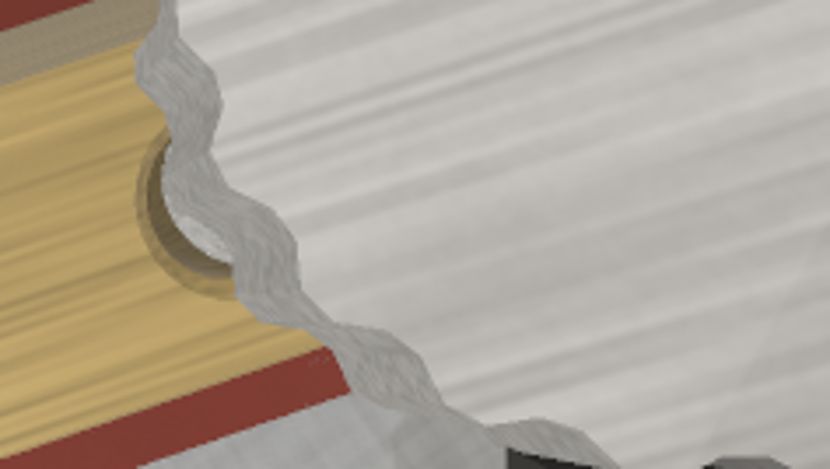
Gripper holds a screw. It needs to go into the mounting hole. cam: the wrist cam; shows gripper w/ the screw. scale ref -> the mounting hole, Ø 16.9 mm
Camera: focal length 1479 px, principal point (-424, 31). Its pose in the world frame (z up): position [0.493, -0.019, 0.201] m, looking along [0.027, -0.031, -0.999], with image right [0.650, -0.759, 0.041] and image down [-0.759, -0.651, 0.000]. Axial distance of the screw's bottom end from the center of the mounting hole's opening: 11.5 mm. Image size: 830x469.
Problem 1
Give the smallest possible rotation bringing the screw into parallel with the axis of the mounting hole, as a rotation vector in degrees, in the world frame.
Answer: [19, 1, 0]
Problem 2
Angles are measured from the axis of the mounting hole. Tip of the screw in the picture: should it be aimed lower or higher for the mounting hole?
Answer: higher
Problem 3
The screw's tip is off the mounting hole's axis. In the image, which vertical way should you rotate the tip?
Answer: Up
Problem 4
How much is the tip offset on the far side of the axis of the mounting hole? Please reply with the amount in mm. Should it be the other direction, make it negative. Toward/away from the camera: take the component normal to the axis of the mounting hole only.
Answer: -5.0
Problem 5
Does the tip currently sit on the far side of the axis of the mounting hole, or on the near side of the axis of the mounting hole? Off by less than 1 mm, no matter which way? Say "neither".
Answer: near side
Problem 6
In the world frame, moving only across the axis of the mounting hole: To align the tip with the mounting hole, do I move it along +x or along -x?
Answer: +x
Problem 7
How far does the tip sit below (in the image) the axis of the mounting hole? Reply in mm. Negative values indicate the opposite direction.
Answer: -1.5
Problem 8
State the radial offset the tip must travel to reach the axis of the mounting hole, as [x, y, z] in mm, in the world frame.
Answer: [1.0, -5.2, 0.0]
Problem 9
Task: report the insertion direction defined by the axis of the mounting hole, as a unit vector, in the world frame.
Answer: [0.00, 0.00, -1.00]
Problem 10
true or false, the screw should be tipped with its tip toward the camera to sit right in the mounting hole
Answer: true
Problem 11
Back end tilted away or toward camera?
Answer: toward
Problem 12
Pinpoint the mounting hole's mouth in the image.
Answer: (236, 198)
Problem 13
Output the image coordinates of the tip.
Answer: (248, 184)
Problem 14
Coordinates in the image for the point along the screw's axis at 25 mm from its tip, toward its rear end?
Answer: (318, 154)
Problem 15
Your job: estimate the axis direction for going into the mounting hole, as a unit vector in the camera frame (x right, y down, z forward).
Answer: [-0.04, 0.00, 1.00]
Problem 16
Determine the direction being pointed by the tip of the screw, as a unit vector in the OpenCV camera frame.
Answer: [0.22, 0.19, 0.96]
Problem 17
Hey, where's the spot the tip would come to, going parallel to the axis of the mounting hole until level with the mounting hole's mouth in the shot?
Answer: (192, 172)
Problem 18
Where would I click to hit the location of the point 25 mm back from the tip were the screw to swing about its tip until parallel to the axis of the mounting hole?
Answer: (410, 218)
